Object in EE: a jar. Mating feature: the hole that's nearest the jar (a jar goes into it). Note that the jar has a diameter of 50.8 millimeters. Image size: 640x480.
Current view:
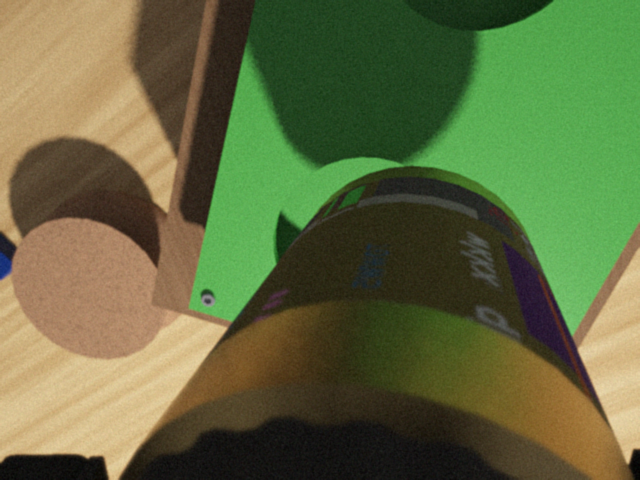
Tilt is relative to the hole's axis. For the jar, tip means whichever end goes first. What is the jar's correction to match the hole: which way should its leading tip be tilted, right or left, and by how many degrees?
Left, 8 degrees
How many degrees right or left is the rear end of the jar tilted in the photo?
8° left.
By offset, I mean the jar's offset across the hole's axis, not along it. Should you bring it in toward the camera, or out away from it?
Out away from it
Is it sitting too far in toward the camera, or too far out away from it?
Too far in toward the camera
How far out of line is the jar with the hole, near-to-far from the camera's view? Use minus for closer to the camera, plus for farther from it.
-6 mm
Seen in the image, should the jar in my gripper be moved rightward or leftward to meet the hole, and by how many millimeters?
Leftward, 11 mm
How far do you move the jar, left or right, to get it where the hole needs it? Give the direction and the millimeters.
11 mm left
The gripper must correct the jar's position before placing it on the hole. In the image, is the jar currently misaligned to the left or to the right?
To the right
